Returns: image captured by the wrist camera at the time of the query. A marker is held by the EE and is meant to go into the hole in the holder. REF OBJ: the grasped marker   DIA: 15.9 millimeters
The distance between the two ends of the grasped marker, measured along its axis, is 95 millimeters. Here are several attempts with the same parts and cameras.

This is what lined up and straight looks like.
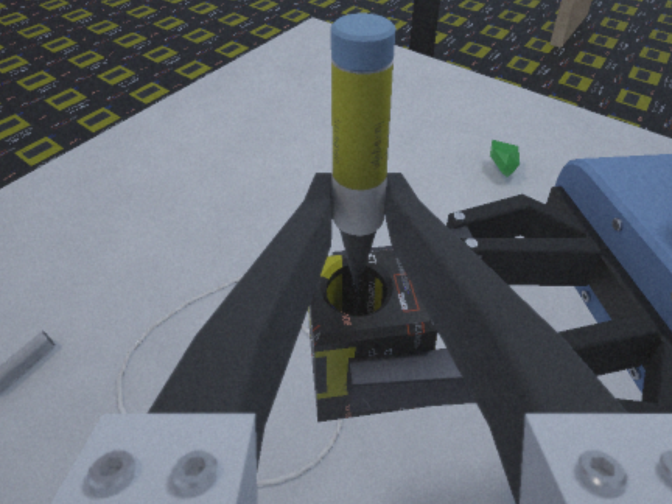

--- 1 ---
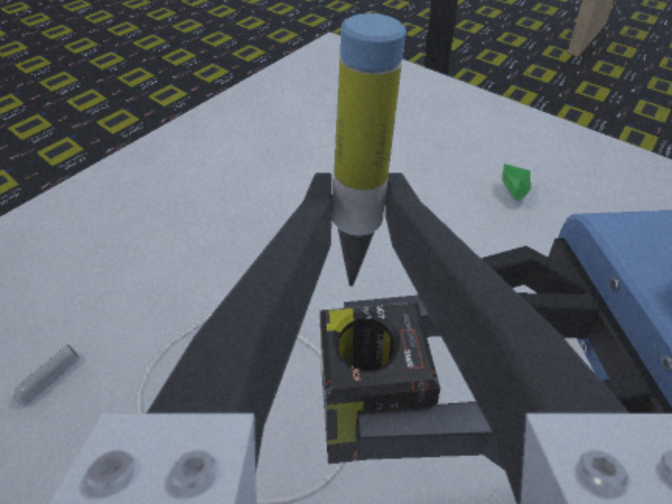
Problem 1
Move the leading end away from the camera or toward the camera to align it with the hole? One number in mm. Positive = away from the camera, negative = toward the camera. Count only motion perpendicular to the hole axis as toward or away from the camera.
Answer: -1
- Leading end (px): (351, 284)

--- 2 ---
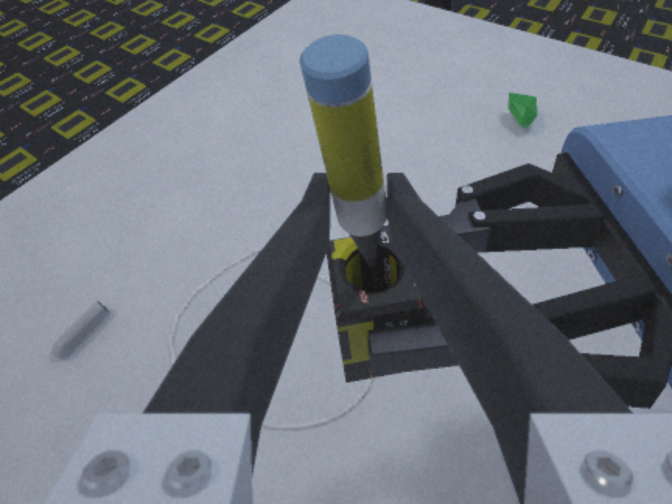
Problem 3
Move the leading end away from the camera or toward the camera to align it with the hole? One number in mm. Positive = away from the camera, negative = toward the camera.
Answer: +6
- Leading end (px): (371, 265)

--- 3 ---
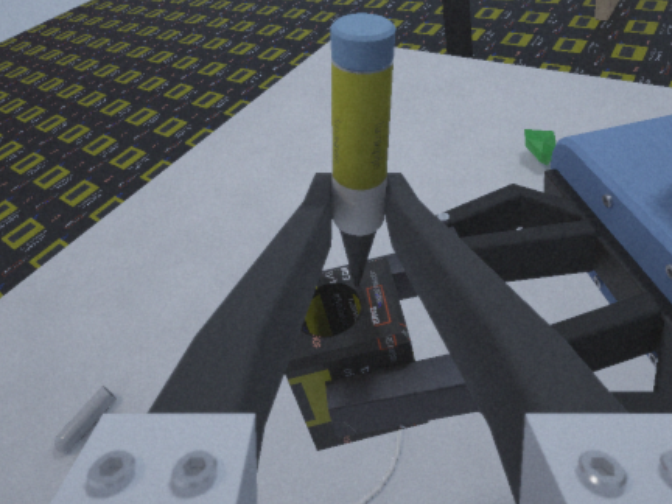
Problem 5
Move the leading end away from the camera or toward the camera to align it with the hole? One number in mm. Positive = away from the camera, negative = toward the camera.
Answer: -4
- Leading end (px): (356, 284)

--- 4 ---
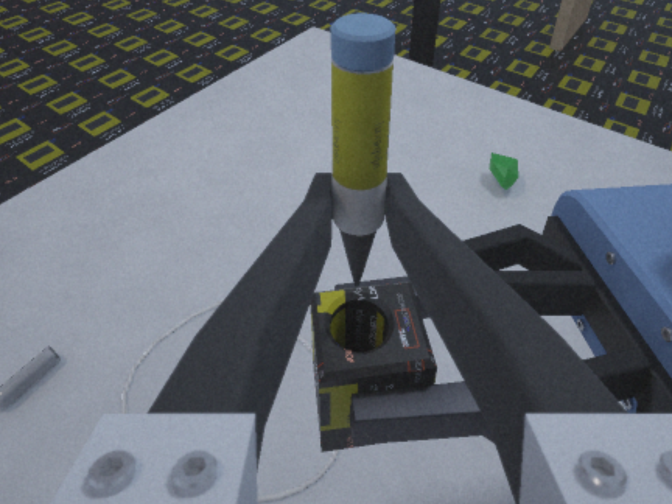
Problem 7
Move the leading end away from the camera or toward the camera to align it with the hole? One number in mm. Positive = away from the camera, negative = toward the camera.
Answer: -2
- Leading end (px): (356, 284)

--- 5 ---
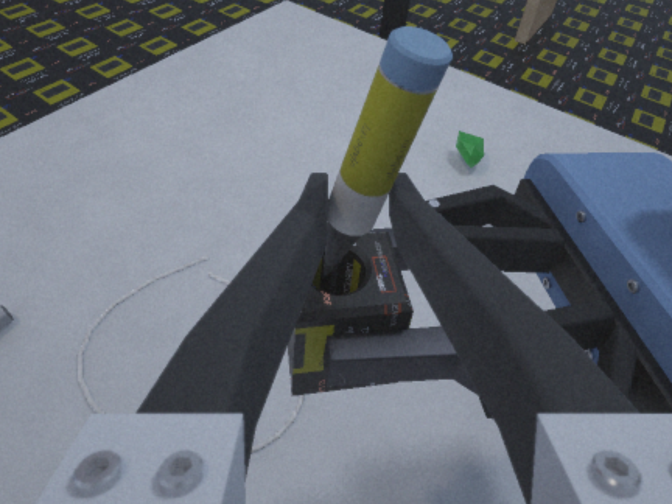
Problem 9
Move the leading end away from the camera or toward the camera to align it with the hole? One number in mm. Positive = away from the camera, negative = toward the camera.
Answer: +4
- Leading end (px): (325, 273)

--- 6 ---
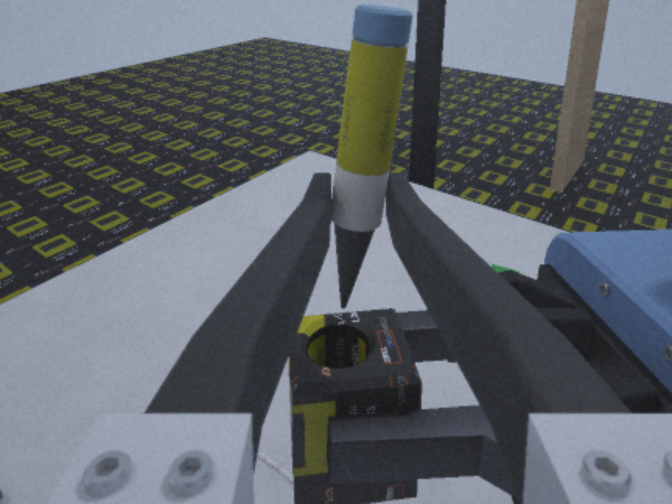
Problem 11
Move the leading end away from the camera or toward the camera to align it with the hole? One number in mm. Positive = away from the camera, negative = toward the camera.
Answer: +2
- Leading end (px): (343, 307)

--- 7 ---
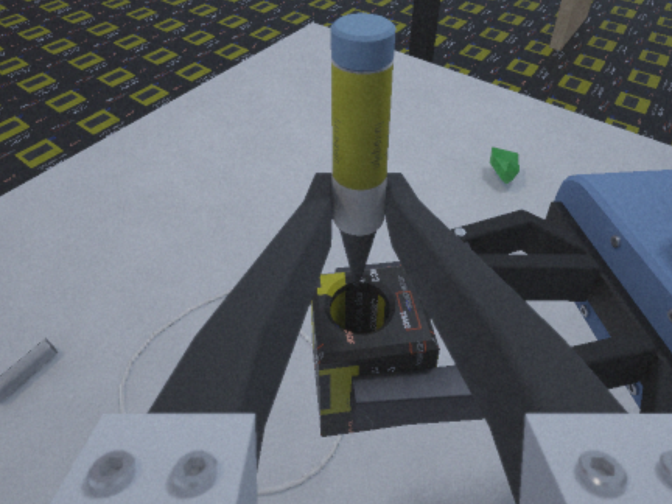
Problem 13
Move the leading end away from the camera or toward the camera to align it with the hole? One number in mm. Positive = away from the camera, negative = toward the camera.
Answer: -1
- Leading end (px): (356, 284)
